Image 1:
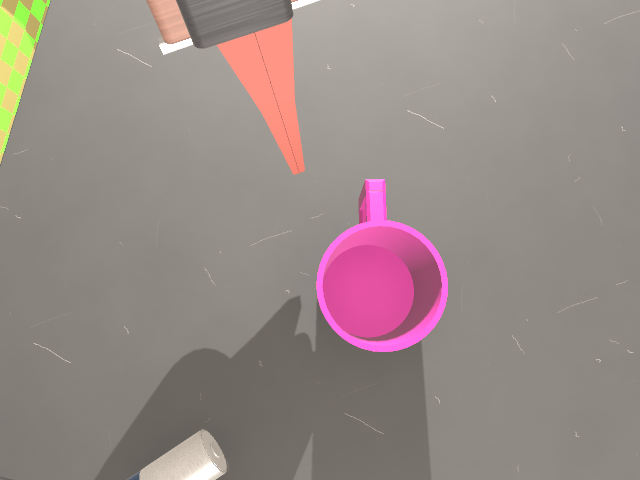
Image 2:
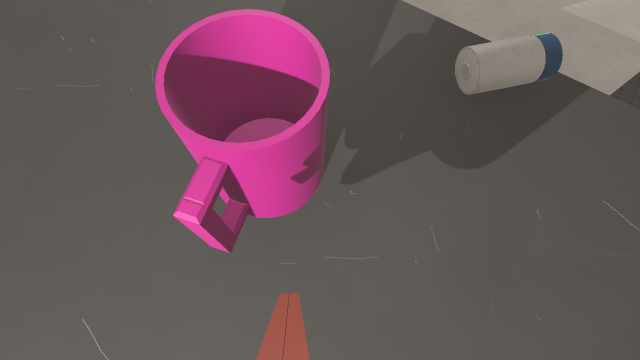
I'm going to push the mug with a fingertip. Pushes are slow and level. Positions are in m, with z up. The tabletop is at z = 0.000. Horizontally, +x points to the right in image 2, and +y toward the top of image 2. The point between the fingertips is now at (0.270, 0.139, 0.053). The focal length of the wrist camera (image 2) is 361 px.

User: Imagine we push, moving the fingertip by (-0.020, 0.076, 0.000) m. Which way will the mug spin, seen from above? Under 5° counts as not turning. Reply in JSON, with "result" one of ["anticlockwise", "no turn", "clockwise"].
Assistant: {"result": "no turn"}
